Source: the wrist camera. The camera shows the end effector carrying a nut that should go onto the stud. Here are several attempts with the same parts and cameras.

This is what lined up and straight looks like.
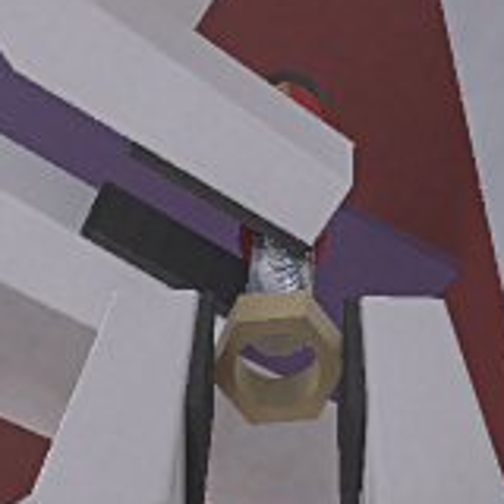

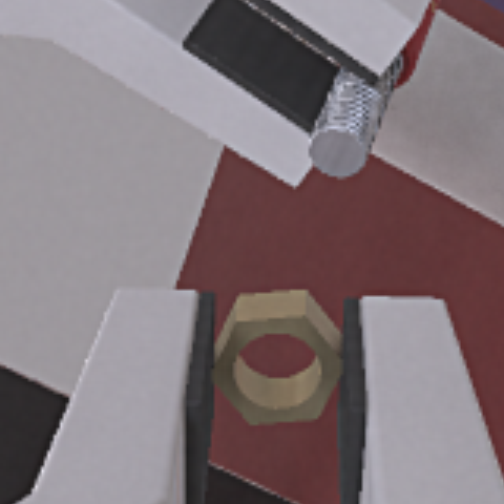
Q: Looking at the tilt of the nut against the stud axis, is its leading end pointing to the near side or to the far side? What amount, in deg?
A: far side, 17.7°
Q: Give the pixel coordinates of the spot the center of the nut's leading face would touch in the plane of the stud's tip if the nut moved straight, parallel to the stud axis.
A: x=349, y=164
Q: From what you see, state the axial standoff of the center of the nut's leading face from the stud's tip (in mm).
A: 27 mm

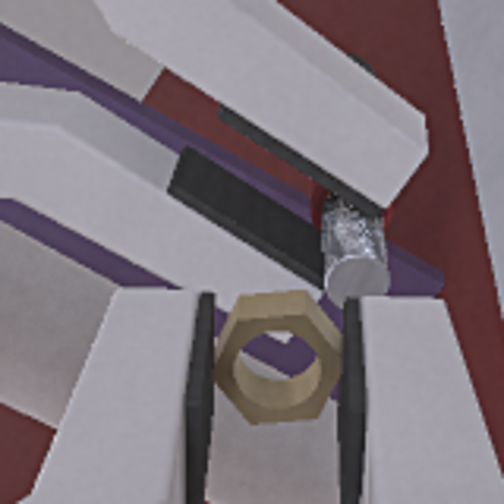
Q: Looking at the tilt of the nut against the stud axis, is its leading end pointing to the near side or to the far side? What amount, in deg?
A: far side, 1.2°
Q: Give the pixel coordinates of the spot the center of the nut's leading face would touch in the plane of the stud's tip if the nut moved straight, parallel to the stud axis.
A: x=280, y=285
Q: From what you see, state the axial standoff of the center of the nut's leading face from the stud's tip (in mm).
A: 11 mm

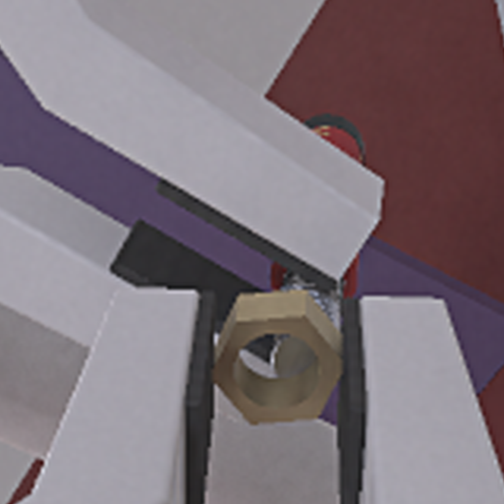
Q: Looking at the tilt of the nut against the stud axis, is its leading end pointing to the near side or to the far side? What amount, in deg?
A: near side, 2.0°
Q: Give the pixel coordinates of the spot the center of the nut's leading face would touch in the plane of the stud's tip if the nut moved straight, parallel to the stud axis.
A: x=279, y=336
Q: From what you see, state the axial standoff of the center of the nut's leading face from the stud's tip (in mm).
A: 1 mm

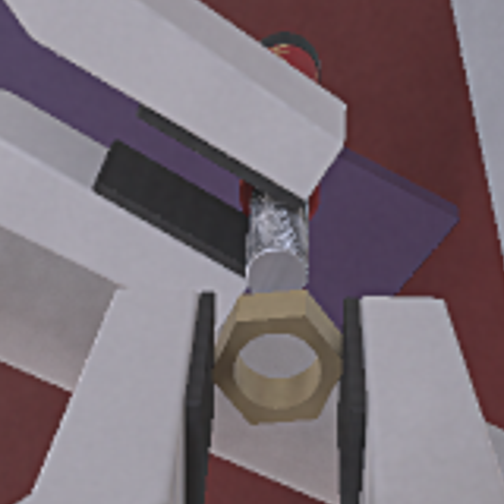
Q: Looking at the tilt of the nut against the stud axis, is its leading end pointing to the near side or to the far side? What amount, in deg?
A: far side, 2.1°
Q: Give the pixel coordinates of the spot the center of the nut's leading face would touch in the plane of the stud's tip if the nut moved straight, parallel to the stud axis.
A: x=281, y=264
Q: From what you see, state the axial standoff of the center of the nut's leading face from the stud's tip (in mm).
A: 14 mm

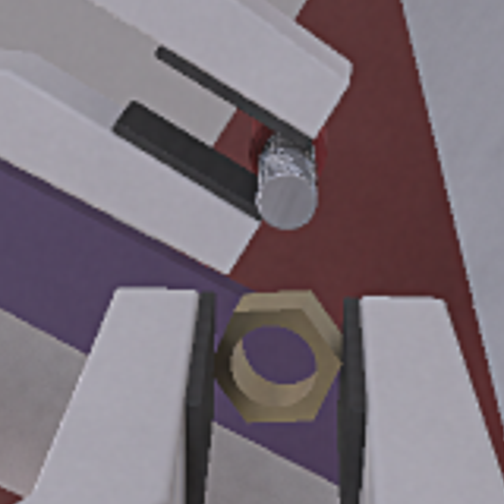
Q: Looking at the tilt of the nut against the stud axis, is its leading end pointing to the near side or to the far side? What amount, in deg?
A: far side, 2.2°
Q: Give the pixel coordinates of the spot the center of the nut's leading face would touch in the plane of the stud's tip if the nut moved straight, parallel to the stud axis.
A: x=286, y=256
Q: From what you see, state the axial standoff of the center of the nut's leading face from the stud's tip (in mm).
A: 24 mm

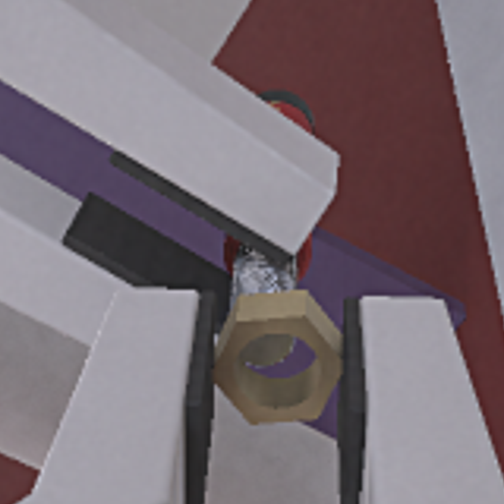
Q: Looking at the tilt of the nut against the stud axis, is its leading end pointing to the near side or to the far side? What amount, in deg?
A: near side, 1.8°
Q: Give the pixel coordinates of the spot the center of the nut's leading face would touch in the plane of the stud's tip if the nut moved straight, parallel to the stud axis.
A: x=278, y=338
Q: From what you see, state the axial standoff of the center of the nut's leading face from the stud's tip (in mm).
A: 1 mm

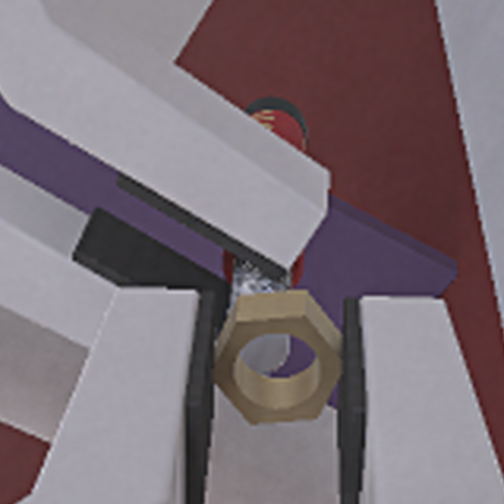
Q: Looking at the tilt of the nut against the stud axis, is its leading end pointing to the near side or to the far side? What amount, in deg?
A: 0.0°
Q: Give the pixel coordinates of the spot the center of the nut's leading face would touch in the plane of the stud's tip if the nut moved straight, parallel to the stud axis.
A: x=280, y=295
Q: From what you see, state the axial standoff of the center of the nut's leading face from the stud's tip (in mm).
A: 9 mm
